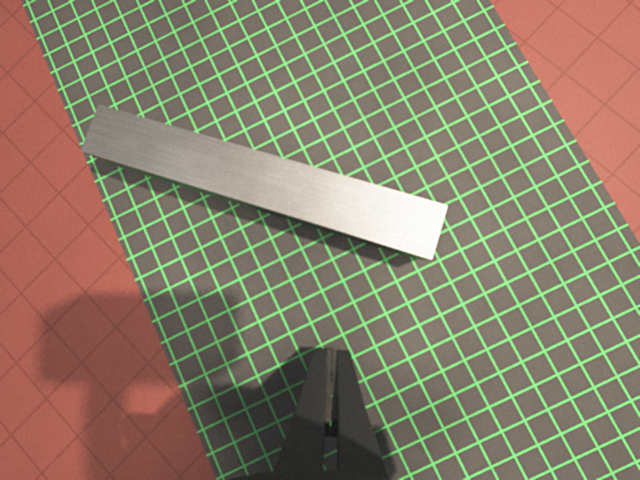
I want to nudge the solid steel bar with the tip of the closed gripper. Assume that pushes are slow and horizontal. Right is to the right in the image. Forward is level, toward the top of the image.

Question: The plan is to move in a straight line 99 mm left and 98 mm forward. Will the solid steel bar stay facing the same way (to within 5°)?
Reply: No
